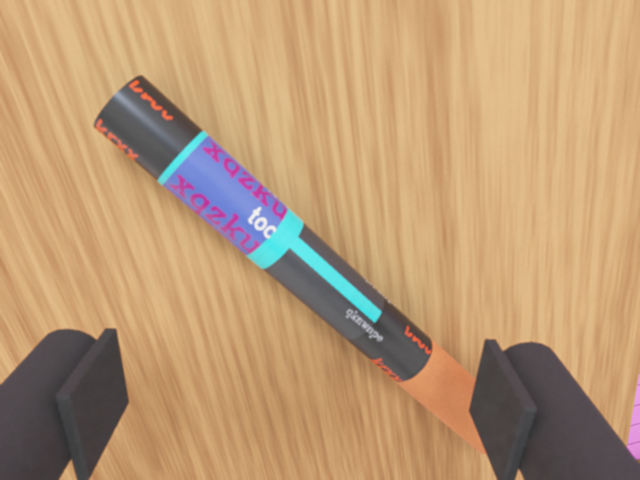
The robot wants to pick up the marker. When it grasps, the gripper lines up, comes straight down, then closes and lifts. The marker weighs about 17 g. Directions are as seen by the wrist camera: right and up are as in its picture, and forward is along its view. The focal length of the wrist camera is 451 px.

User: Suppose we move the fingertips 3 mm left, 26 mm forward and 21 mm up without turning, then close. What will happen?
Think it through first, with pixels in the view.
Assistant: Open fingertips: (156, 258) and (431, 267)
Their height above the table: 6 mm
Way in: clear.
The fingers overlap it by 10 mm from their tips.
Width at the pads: 42 mm
Once gripped, the pads press on it head-on.
Weight: about 17 g
Center of mass: (338, 294), 12 mm horizontally from the middle of where it's gripped
The pads can hold that.
Answer: It's held firmly, and lifts cleanly.
